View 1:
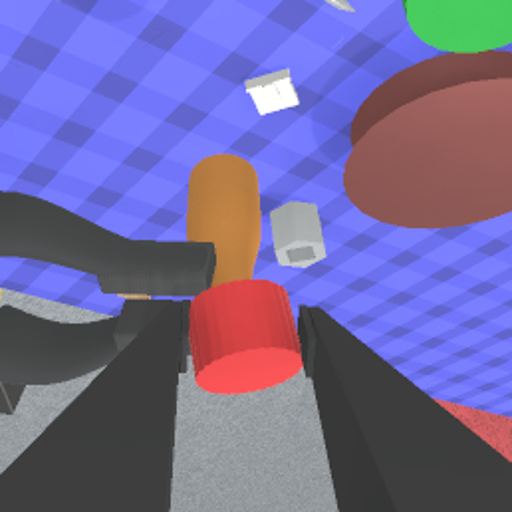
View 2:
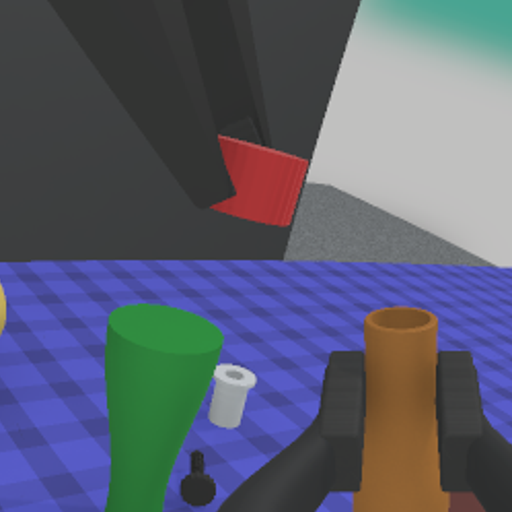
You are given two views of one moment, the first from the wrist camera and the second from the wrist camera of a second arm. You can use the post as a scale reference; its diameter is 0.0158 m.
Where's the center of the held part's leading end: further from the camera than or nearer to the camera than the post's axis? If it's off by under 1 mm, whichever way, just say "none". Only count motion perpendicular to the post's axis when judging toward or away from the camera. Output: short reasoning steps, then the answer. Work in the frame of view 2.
View 2: leading end at (241, 211), post at (400, 318)
View 1: leading end at (236, 305), post at (224, 336)
Let g be the gap along the axis, d the offset away from view 2's camera, and s the offset to the right in view 2
s ≈ -33.5 mm
In view 2 it looks 23.4 mm out along the axis: 0.94 g + 0.34 d + 0.04 s = 23.4
In view 1 it looks 2.6 mm across the axis (right is positive): 0.98 d + 0.21 s = 2.6
Solving: g = 22.8 mm, d = 9.8 mm
Final answer: further
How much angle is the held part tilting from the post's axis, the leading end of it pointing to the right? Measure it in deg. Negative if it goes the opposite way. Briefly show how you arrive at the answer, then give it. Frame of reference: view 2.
Leading end at (241, 211)
10 mm back along its center line: (254, 166)
If it were straight, that would be at (239, 165)
The difference has a component of 15.0 px to the right
At about 4.64 px/mm, that's 15.0 / 4.64 = 3.2 mm
Its rear end leans asin(3.2 / 10) = 19° that way, so its leading end points to the left
Final answer: -19
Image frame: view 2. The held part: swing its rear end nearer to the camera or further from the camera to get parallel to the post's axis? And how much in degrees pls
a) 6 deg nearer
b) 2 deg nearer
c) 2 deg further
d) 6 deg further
a
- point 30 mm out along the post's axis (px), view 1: (225, 440)
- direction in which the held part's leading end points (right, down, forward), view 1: [-0.16, -0.74, 0.65]
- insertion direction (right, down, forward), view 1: [0.01, -0.52, 0.85]
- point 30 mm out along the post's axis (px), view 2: (400, 179)
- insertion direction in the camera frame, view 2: [0.00, 0.91, 0.42]
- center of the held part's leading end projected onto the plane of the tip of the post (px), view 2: (248, 309)
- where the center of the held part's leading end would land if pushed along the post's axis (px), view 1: (235, 233)
